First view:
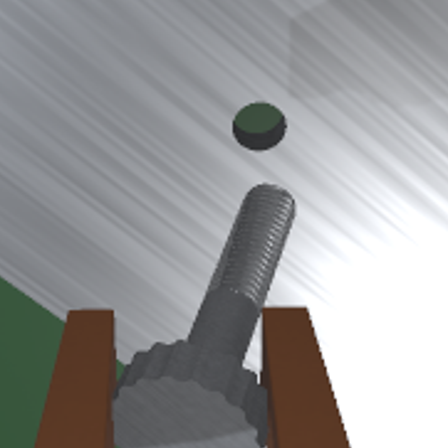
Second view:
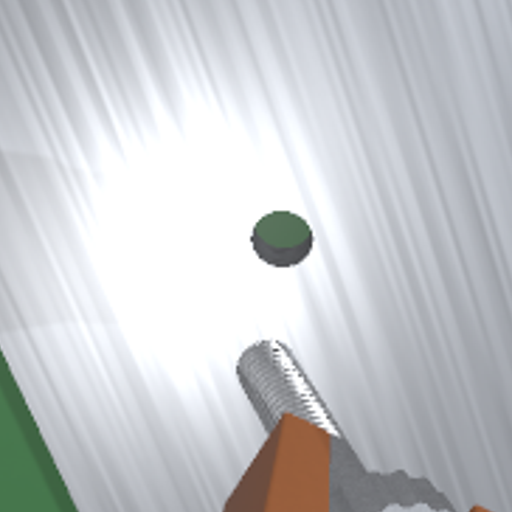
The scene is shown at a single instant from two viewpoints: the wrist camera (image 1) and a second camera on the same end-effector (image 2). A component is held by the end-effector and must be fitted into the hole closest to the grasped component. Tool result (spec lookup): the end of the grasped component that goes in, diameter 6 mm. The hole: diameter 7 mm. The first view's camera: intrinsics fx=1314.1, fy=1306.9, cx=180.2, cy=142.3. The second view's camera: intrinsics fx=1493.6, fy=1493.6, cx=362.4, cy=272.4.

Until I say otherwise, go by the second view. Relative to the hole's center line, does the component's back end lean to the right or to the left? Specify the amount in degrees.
19 degrees right
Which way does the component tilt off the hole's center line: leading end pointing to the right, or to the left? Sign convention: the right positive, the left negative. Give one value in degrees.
-19
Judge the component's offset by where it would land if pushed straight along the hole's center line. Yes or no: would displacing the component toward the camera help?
Yes
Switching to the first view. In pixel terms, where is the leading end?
[270, 204]
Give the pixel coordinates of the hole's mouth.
[259, 126]
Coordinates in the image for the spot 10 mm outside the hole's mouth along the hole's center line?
[264, 162]
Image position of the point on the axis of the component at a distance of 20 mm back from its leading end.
[225, 323]
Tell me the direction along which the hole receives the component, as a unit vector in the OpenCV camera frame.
[-0.01, -0.44, 0.90]
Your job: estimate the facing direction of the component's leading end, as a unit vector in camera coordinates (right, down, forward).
[0.28, -0.55, 0.79]
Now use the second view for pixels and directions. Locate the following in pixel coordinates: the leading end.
[264, 365]
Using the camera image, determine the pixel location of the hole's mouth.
[282, 239]
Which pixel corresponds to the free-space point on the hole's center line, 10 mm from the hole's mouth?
[278, 278]
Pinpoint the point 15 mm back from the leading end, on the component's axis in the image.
[311, 445]
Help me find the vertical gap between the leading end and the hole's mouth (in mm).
25
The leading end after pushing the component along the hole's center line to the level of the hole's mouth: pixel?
[274, 257]
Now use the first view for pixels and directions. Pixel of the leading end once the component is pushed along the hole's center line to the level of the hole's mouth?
[256, 110]
